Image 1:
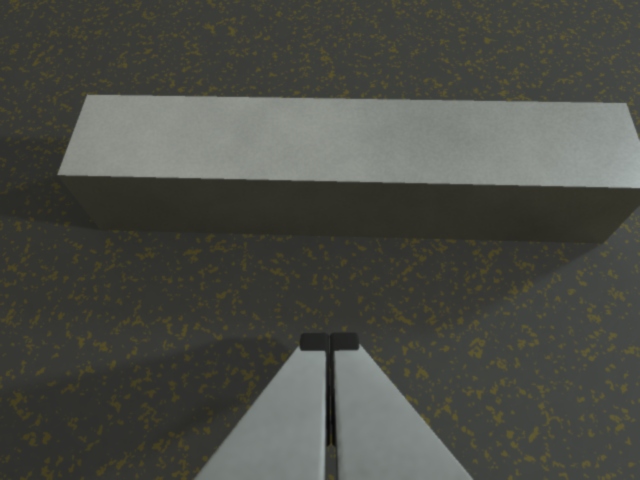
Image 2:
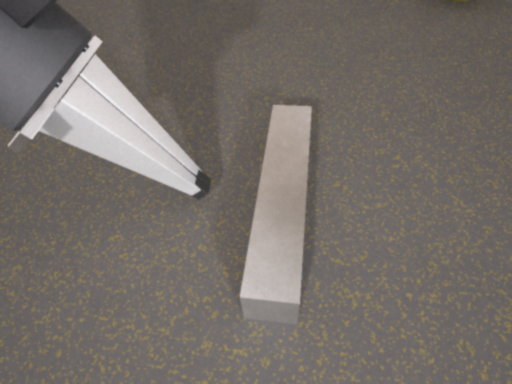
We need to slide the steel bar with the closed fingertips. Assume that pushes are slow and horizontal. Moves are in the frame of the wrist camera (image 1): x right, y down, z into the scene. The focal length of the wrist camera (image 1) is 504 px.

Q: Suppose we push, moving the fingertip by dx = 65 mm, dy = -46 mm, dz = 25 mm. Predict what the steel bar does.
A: It slides, and turns counterclockwise by about 10° (seen from above).

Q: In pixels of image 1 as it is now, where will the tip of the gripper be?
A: (533, 189)

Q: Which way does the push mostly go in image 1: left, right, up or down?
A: right
